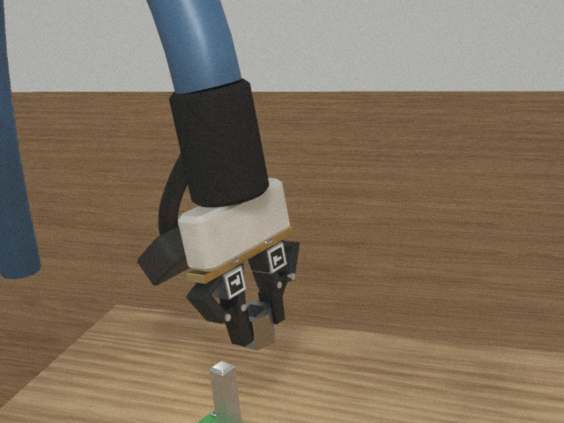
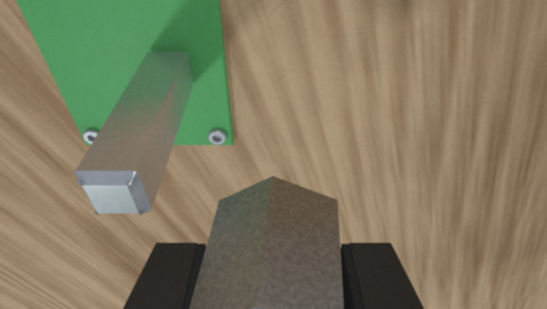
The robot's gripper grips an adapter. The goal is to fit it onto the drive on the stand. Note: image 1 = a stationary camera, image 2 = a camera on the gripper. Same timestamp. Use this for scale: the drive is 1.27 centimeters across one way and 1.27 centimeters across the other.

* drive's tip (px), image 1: [221, 365]
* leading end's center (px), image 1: [258, 339]
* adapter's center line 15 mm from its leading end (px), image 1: [254, 321]
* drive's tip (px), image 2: [111, 199]
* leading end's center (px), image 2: [280, 220]
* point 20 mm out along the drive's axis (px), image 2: [68, 295]
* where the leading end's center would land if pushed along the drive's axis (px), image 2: [280, 208]
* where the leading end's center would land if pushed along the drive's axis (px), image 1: [258, 343]
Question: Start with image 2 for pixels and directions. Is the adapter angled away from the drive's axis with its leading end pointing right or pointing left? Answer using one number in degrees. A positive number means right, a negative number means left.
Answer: 5
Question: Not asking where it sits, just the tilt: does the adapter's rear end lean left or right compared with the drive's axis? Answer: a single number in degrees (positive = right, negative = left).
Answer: -5
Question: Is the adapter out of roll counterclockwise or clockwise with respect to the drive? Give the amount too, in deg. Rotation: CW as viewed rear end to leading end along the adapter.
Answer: counterclockwise, 7°
